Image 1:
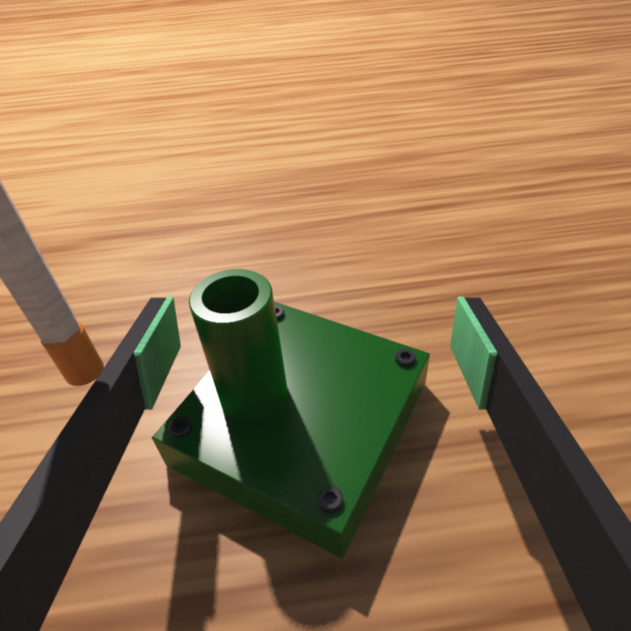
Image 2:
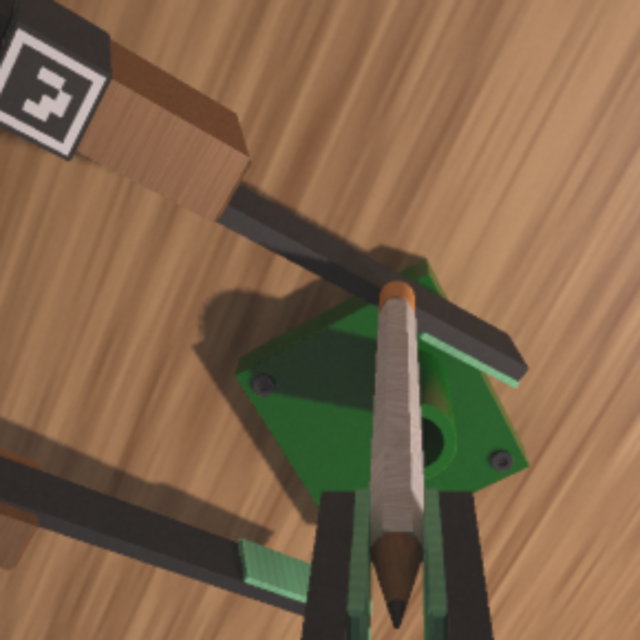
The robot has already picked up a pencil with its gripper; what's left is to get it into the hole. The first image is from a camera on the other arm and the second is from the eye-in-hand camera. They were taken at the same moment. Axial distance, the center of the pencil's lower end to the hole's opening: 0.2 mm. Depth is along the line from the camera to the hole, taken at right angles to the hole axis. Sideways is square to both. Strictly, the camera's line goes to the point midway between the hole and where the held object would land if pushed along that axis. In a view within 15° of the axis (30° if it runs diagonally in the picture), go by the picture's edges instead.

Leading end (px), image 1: [86, 374]
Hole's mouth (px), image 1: [230, 293]
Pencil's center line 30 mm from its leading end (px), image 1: [10, 246]
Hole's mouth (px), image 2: [415, 443]
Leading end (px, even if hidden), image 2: [397, 296]
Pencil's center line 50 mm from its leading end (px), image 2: [396, 382]
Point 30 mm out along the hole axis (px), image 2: [420, 504]
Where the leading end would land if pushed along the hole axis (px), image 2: [397, 296]
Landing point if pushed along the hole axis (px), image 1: [86, 374]
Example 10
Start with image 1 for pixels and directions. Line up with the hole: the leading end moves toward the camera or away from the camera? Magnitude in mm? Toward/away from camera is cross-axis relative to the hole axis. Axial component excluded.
Away, 8.3 mm
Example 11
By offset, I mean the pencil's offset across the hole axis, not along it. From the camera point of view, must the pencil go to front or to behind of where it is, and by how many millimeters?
To behind, 8.3 mm
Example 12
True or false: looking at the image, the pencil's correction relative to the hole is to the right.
True
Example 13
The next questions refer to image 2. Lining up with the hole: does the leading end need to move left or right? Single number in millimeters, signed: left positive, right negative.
-1.8
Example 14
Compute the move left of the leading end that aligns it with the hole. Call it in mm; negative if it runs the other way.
-1.8
